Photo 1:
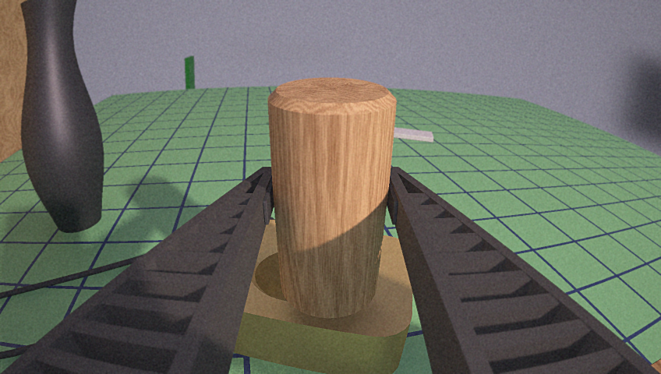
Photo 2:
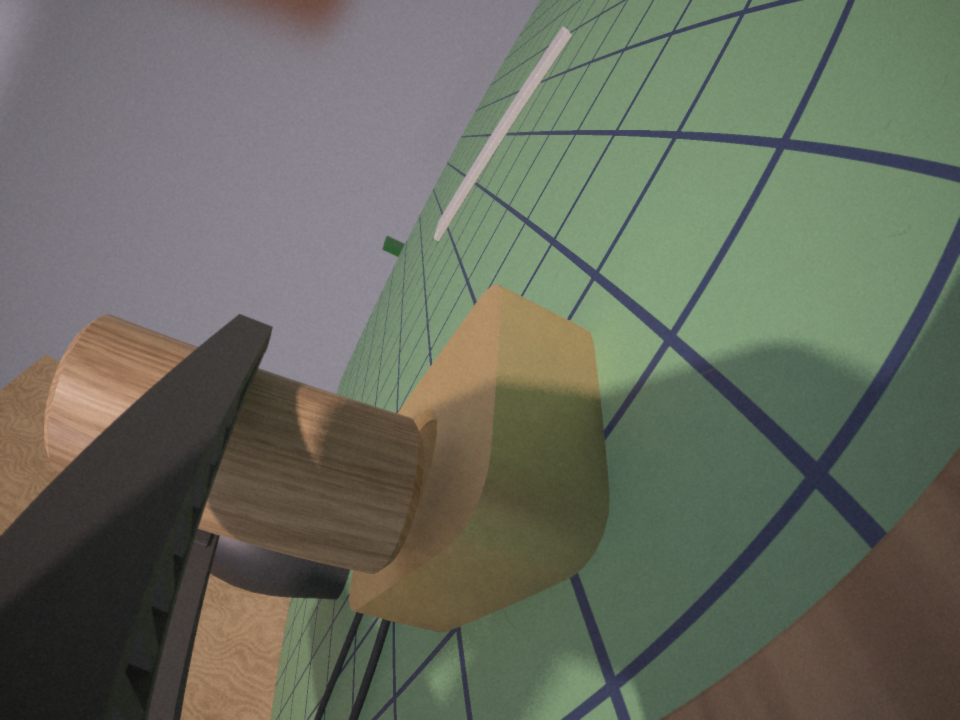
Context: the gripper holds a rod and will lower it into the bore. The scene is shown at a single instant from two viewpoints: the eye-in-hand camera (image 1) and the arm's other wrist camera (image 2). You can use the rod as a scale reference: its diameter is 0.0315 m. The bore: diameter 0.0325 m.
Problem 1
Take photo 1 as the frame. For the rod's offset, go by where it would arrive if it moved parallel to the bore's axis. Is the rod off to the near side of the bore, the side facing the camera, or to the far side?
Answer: near
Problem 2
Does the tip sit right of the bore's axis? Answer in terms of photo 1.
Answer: yes
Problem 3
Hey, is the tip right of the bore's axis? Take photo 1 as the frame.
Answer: yes
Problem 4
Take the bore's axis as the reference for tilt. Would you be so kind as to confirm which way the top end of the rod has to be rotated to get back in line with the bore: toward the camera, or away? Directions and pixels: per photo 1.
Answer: Away
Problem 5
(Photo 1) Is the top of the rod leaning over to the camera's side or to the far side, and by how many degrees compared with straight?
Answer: To the camera's side, 5 degrees.
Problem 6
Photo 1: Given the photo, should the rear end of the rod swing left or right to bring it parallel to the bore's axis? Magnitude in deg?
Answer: right, 2 deg
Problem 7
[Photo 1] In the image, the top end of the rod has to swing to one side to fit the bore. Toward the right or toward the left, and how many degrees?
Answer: Toward the right, 2°
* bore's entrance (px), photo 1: [297, 269]
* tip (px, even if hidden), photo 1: [328, 286]
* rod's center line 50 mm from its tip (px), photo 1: [331, 145]
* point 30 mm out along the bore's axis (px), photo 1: [298, 197]
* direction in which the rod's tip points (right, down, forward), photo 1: [-0.01, 0.88, 0.48]
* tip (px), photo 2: [396, 497]
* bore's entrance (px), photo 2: [402, 481]
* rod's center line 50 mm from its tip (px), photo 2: [146, 419]
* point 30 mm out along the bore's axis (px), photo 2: [280, 434]
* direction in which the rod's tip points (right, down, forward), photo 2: [0.88, 0.32, 0.34]
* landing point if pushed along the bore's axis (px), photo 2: [419, 504]
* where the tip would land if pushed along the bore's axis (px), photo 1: [328, 297]
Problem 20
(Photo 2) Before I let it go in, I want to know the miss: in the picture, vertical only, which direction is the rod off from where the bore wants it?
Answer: Down
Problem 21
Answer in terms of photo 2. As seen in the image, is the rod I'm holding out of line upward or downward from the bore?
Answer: downward
